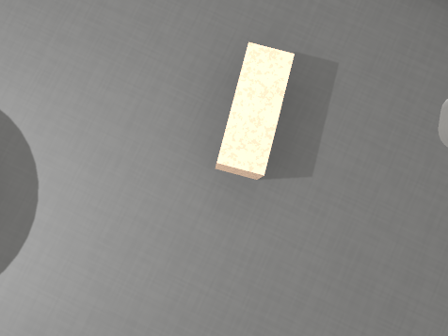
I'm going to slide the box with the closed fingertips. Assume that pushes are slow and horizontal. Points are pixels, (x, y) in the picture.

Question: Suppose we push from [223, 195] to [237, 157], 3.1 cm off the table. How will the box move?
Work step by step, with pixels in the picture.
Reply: In the picture, it goes mostly up.
The center of mass is at [252, 113]. Projected to the push's height, it's at [255, 109].
The push's line passes through the center of mass.
Pushing up, through the center of mass, slides it with almost no turn.
Answer: It slides along with almost no turn.
